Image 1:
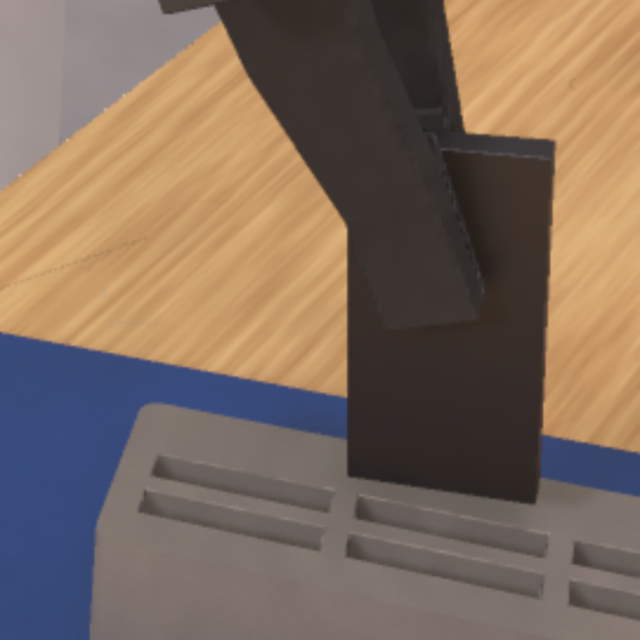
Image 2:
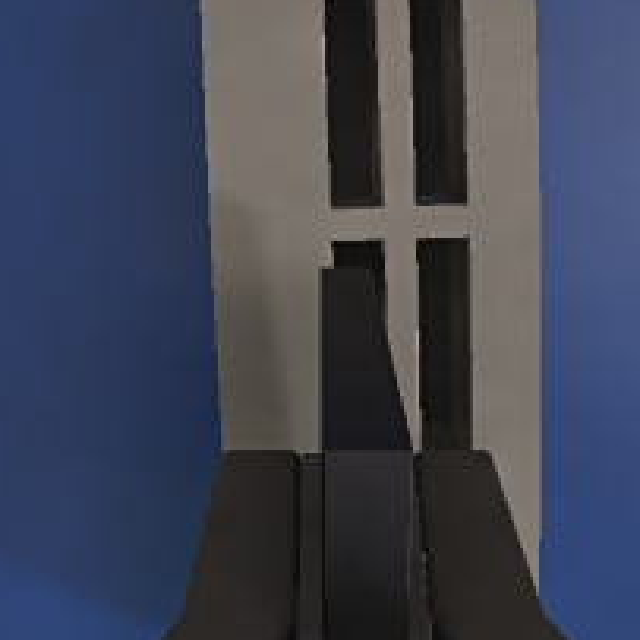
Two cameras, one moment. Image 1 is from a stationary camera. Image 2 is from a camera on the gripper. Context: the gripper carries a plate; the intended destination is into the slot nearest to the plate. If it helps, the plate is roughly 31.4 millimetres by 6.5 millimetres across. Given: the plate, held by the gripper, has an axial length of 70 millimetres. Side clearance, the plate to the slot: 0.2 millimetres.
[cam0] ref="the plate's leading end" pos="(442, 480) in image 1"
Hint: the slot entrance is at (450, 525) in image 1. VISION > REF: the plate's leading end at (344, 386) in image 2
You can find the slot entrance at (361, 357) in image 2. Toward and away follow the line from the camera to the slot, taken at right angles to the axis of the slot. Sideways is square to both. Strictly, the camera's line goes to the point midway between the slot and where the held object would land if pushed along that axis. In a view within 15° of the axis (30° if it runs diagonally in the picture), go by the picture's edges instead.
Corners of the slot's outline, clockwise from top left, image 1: (359, 494), (548, 533), (545, 557), (354, 517)
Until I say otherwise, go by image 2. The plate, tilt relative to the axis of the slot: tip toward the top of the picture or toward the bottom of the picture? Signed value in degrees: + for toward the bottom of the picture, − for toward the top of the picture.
-5
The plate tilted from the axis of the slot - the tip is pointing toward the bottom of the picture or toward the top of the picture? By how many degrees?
Up, 5°
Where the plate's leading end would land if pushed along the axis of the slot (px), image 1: (437, 514)
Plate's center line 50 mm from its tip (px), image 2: (357, 541)
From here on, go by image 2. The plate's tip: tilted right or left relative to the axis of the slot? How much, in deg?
0°
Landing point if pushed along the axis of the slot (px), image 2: (343, 376)
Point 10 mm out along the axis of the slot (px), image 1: (457, 481)
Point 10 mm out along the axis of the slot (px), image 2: (364, 371)
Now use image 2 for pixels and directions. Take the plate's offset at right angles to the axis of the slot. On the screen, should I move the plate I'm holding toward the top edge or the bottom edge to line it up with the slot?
top
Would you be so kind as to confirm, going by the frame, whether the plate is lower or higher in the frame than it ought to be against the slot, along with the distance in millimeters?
Lower, 3 mm
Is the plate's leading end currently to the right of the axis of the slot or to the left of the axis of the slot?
Left
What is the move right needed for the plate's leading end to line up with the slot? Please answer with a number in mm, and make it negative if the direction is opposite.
2
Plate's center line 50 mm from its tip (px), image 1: (448, 241)
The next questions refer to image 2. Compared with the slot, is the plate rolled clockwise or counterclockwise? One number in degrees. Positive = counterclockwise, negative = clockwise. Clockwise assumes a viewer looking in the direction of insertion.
-2
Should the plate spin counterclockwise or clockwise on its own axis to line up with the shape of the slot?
Counterclockwise
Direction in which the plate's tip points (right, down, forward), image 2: [0.00, -0.35, 0.94]
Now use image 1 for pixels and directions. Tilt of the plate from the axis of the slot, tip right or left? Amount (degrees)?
Right, 5°
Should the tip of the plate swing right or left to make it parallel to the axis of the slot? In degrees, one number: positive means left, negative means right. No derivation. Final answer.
5
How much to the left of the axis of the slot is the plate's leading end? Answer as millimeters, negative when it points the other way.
2
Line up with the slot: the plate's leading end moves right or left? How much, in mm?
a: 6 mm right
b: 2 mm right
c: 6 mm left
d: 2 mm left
b
